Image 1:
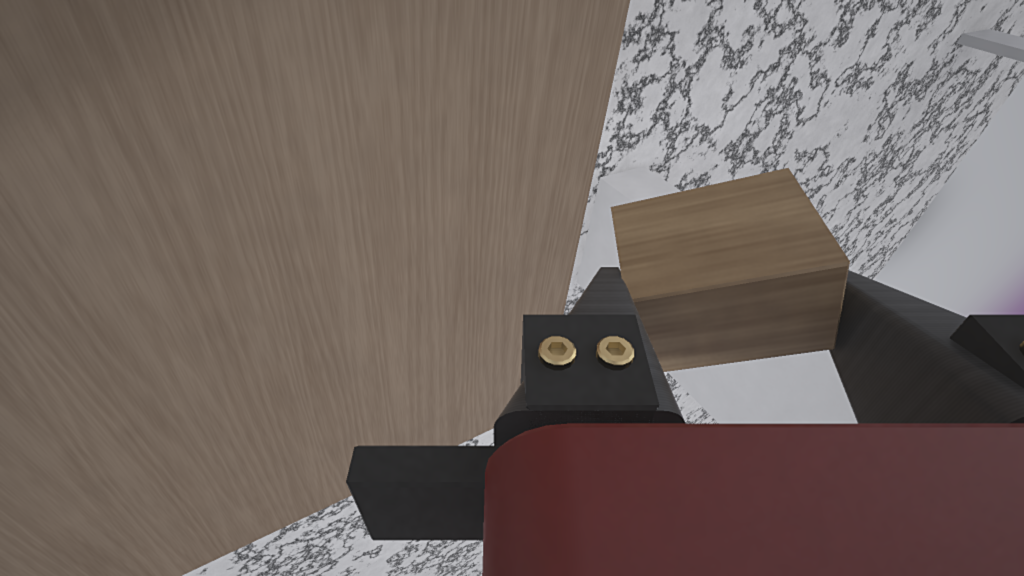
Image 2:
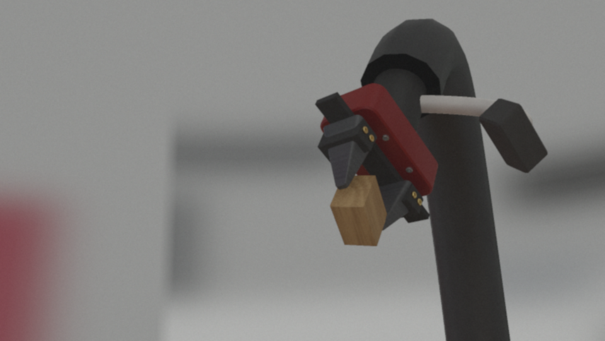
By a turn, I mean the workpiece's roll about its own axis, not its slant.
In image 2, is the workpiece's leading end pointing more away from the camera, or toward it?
toward
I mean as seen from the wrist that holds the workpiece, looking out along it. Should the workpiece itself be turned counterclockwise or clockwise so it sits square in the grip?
clockwise
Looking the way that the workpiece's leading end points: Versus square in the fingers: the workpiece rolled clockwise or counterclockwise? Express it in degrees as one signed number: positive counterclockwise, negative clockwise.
+18
